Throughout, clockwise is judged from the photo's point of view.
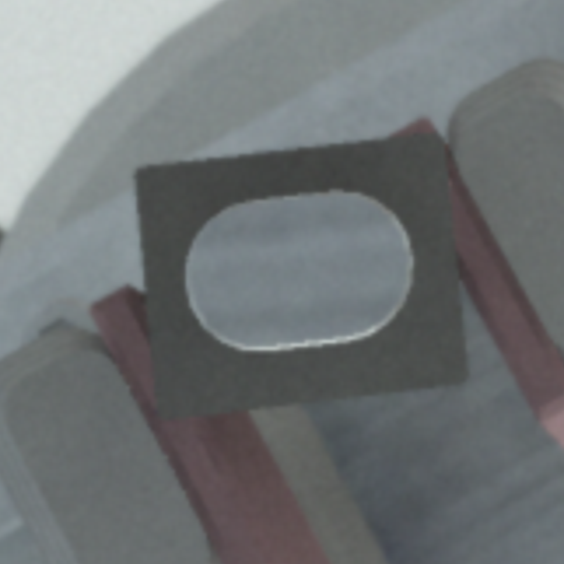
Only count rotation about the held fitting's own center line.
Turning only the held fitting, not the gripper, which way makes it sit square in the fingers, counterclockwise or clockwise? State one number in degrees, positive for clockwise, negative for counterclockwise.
-23

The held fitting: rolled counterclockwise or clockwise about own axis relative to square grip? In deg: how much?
23 degrees clockwise
